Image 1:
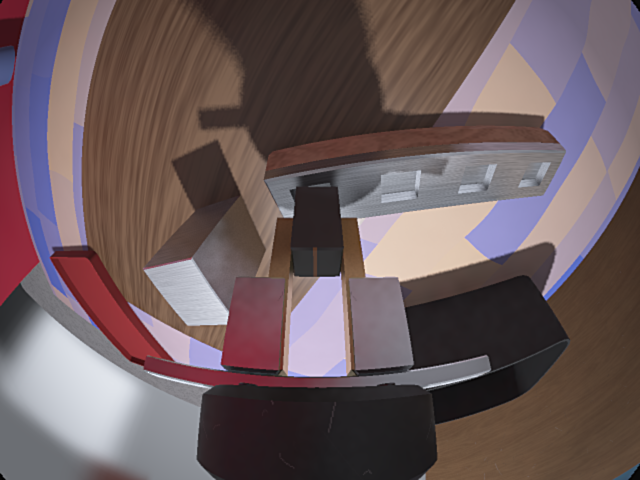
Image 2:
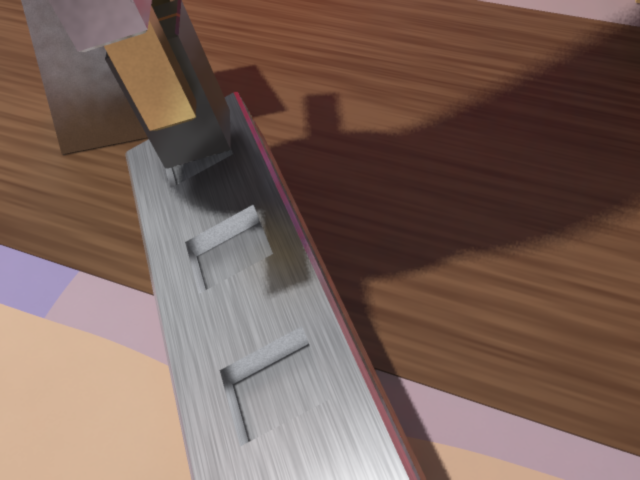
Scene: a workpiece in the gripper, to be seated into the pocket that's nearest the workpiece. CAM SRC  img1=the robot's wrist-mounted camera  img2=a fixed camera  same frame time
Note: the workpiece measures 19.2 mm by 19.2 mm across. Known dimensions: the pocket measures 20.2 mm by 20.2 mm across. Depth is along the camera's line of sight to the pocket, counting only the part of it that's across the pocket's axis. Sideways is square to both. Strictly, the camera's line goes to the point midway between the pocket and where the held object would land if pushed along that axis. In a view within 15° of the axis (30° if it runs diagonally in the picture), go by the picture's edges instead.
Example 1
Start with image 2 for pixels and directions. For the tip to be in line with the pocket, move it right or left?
left
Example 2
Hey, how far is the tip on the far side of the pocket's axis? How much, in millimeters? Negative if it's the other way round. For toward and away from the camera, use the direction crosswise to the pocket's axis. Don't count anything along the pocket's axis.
-2.8
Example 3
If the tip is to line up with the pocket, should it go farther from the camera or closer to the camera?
farther
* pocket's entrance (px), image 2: [195, 152]
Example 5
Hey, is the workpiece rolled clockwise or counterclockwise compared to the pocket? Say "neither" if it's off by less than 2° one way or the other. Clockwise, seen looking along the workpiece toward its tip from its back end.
clockwise
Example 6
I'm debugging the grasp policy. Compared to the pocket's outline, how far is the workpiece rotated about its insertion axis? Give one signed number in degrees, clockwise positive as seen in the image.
12°
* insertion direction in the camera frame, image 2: [0.37, 0.63, 0.68]
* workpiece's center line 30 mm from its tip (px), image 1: [317, 249]
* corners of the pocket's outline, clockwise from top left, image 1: [289, 189], [329, 182], [336, 209], [300, 215]
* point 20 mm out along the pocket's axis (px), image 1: [314, 231]
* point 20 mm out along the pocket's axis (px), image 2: [159, 100]
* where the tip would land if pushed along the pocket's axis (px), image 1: [316, 194]
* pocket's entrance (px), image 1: [313, 200]
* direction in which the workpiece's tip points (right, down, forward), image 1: [0.00, -0.76, 0.66]
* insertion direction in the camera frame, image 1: [-0.02, -0.82, 0.56]
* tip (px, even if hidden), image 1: [317, 201]
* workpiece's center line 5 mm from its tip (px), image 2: [192, 126]
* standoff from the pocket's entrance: 4.4 mm
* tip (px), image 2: [199, 140]
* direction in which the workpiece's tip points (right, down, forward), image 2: [0.27, 0.68, 0.69]
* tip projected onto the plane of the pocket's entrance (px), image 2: [206, 151]
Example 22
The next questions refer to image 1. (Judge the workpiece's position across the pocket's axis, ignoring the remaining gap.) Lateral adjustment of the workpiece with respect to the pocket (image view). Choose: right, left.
Left
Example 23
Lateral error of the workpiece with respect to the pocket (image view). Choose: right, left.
Right
